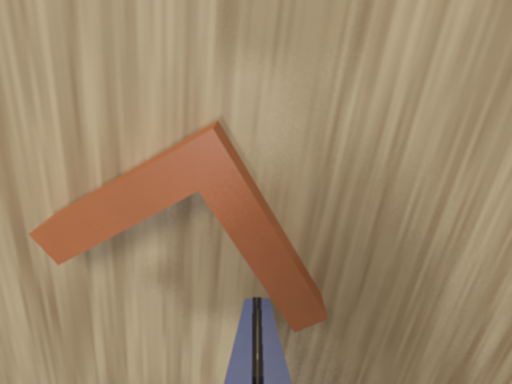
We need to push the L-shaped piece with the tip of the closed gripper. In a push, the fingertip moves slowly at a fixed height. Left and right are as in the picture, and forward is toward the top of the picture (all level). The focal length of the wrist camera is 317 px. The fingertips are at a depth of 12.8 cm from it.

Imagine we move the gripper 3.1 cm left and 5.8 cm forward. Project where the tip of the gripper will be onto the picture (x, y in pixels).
(164, 169)

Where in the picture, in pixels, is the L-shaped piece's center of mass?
(203, 222)

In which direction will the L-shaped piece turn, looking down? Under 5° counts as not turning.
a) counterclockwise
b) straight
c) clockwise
b
